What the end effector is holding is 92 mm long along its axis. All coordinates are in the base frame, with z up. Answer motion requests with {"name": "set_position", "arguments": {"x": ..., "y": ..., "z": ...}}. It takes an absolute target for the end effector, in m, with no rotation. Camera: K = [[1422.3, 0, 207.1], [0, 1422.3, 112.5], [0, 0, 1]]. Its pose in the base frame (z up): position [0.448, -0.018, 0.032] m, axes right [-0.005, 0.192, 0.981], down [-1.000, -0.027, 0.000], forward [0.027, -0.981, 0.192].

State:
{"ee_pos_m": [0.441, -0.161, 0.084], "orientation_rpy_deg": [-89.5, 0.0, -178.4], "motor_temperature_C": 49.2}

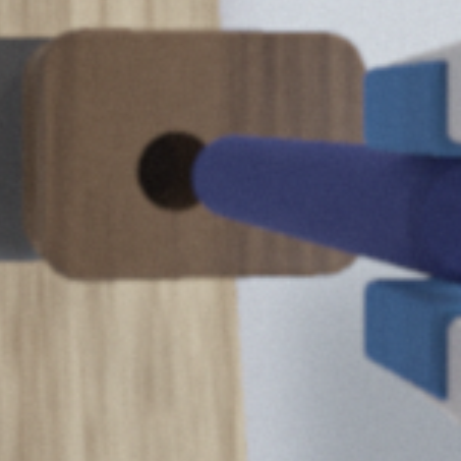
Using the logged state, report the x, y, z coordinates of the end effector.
[0.441, -0.161, 0.084]
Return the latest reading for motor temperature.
49.2 C
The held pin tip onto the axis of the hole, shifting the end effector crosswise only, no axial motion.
{"name": "set_position", "arguments": {"x": 0.440, "y": -0.161, "z": 0.083}}
